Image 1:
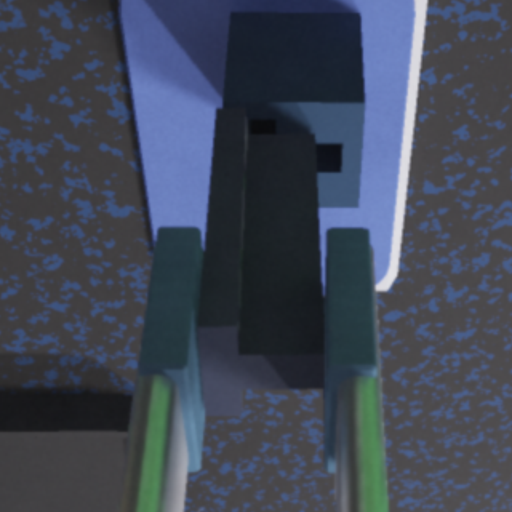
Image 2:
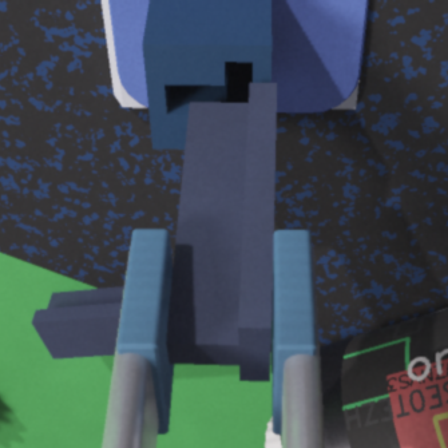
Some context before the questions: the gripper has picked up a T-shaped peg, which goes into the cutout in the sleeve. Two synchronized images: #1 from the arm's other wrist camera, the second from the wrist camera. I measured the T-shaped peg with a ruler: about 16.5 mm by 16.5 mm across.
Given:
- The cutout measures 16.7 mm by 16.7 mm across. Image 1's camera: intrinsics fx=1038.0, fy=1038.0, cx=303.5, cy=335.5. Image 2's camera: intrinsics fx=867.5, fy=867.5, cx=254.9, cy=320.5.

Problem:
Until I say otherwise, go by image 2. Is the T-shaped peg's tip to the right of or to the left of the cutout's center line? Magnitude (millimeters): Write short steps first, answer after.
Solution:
Tip at (233, 115), cutout at (209, 100)
Gap along the axis ≈ 1.2 mm
Pushed straight in, it lands at (233, 111)
Its miss has a component of 25.0 px right
Scale that way ≈ 5.19 px/mm
Offset = 25.0 / 5.19 = 4.8 mm
Final answer: right, 4.8 mm

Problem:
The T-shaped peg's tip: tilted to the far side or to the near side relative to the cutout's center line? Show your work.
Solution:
If it were straight, the T-shaped peg would be seen about 36° from end-on
It's seen about 43° from end-on
Its rear end leans 43 - 36 = 7° to the far side, so its tip points to the near side
Final answer: near side

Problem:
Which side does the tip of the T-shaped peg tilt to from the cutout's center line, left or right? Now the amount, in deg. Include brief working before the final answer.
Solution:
Tip at (233, 115)
50 mm back along its center line: (220, 333)
If it were straight, that would be at (226, 307)
The difference has a component of 4.4 px left
At about 6.31 px/mm, that's 4.4 / 6.31 = 0.7 mm
Its rear end leans asin(0.7 / 50) = 1° that way, so its tip points right
Final answer: right, 1 degree

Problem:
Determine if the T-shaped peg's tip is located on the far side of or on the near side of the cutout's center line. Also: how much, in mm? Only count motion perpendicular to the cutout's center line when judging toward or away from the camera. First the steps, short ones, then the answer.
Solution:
Image 2: tip at (233, 115), cutout at (209, 100)
Image 1: tip at (266, 150), cutout at (294, 157)
Let g be the gap along the axis, d the offset away from image 2's camera, and s the offset to the right in image 2
s ≈ 4.8 mm
In image 2 it looks 2.5 mm out along the axis: 0.57 g + 0.82 d - 0.02 s = 2.5
In image 1 it looks -1.1 mm out along the axis: 0.65 g - 0.76 d - 0.04 s = -1.1
Solving: g = 1.3 mm, d = 2.3 mm
Final answer: far side, 2.3 mm

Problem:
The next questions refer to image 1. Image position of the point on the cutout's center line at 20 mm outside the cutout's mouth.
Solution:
(292, 239)

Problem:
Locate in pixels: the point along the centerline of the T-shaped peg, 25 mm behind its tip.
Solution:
(265, 239)

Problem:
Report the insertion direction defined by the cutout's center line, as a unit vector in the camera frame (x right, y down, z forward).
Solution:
[0.01, -0.77, 0.64]

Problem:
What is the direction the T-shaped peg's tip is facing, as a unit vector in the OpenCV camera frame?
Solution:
[-0.02, -0.68, 0.74]

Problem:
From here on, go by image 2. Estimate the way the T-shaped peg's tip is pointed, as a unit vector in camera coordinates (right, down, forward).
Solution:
[0.03, -0.84, 0.55]

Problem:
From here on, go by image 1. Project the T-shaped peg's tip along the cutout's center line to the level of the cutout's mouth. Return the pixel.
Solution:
(267, 145)

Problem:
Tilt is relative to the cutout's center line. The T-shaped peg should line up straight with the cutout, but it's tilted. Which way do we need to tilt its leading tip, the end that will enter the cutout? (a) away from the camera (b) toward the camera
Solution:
b
